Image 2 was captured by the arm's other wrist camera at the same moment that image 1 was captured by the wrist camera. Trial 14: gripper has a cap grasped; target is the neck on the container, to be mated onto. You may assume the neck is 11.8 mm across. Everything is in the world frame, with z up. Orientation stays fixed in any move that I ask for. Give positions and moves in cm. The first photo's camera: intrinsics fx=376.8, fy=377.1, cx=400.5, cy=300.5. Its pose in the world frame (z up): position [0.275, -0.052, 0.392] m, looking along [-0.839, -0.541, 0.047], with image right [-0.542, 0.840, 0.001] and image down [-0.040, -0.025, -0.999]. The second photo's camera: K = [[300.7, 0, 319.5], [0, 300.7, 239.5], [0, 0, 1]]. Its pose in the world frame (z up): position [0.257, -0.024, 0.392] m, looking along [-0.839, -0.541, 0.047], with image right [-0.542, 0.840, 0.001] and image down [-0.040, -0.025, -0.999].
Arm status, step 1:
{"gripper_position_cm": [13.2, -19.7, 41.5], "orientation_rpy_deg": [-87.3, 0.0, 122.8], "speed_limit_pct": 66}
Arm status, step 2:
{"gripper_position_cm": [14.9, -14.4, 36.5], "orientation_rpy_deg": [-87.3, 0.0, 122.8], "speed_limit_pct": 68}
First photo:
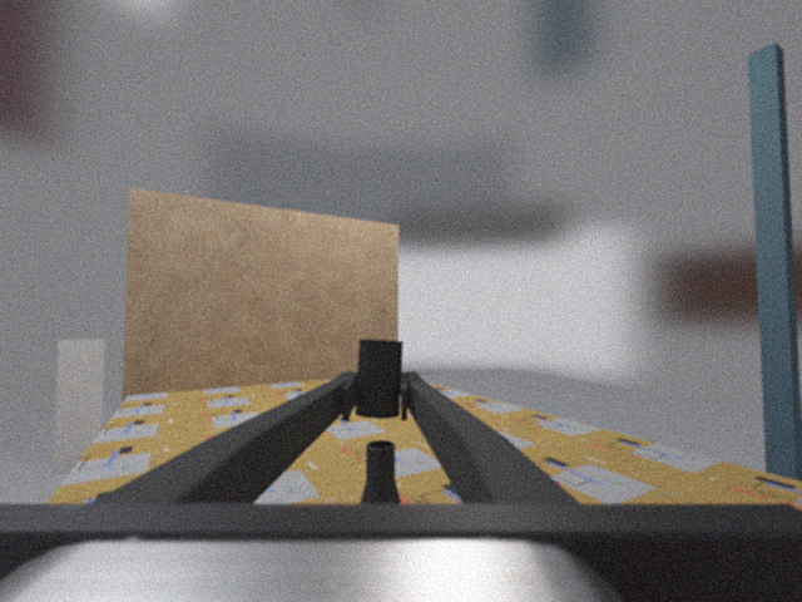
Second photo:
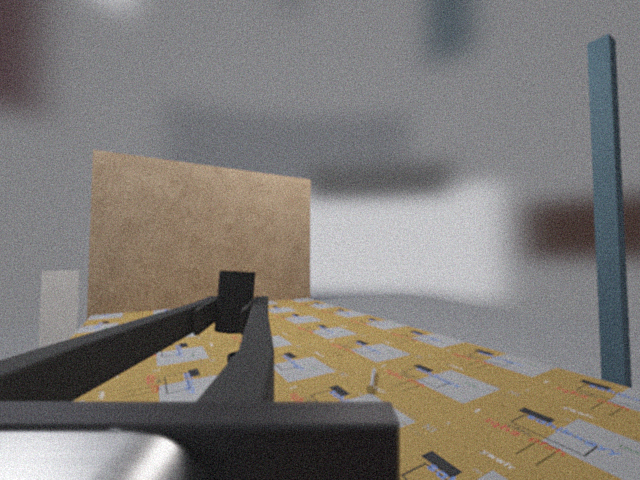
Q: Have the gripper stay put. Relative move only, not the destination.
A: [0.0, 0.0, 0.0]
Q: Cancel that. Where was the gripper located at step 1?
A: [13.2, -19.7, 41.5]
